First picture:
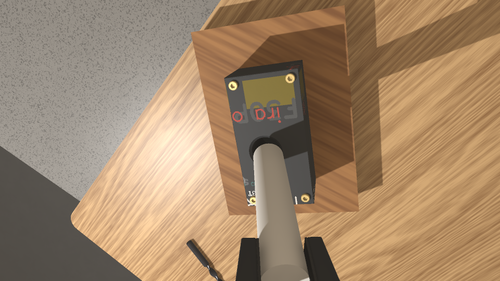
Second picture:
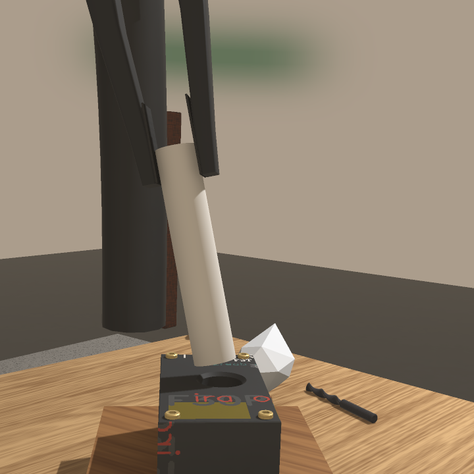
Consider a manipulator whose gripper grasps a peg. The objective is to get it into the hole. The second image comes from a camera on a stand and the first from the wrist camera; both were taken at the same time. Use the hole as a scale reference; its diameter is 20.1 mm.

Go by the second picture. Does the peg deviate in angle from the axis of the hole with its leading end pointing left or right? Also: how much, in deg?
Right, 12°
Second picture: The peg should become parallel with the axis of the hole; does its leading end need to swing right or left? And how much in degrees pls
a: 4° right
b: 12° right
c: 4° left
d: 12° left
d
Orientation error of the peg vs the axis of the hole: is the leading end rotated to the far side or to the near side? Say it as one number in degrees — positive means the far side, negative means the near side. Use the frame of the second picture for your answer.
-7
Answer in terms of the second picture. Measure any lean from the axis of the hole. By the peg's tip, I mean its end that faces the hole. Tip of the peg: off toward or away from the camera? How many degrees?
Toward, 7°
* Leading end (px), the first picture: [268, 156]
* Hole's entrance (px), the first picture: [265, 151]
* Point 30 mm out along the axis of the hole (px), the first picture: [257, 170]
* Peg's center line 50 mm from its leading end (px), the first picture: [274, 203]
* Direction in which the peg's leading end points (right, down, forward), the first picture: [-0.02, -0.45, 0.89]
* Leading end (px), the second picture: [215, 361]
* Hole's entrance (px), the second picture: [221, 379]
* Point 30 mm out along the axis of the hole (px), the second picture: [223, 316]
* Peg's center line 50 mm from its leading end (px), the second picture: [195, 255]
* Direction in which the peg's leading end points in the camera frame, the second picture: [0.18, 0.98, -0.01]
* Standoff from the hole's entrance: 9 mm
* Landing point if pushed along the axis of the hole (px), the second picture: [214, 379]
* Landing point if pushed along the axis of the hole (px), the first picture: [270, 151]
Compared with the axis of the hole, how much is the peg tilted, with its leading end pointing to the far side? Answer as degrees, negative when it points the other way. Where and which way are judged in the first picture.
-1
